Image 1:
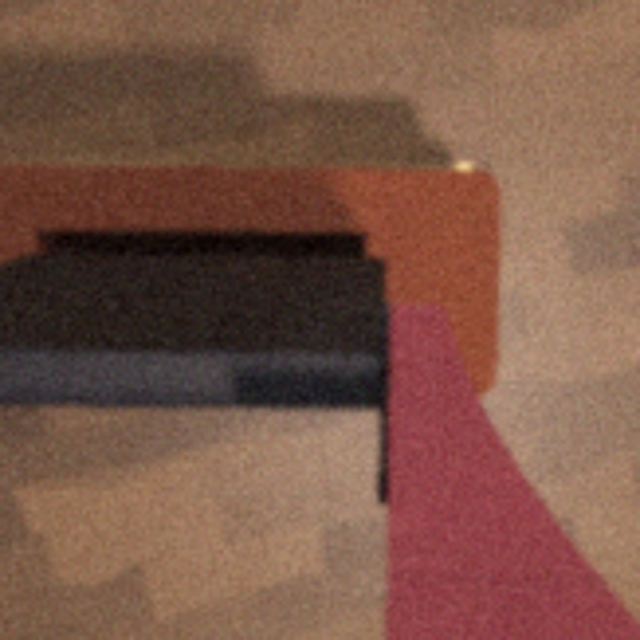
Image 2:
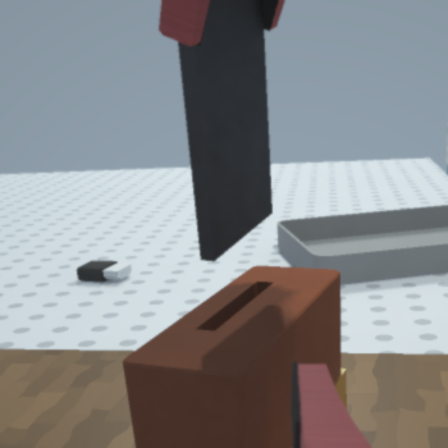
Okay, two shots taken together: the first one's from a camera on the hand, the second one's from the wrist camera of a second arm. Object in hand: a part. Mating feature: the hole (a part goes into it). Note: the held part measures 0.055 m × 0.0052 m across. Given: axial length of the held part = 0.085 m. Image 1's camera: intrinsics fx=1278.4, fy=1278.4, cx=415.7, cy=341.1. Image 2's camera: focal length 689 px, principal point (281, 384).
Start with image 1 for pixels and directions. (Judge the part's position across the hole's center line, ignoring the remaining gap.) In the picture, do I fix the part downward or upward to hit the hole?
Fix it upward in the picture.

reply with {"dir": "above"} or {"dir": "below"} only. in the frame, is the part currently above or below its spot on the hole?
{"dir": "below"}

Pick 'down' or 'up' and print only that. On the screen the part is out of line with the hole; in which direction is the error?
down

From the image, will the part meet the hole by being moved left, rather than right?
Yes

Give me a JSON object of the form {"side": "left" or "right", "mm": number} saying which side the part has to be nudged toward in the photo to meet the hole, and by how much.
{"side": "left", "mm": 2}

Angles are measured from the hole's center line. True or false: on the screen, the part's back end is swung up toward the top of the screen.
False

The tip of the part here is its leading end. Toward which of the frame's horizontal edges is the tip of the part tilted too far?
Toward the top edge

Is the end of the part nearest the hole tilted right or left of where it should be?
right

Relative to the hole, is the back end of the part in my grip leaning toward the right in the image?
No
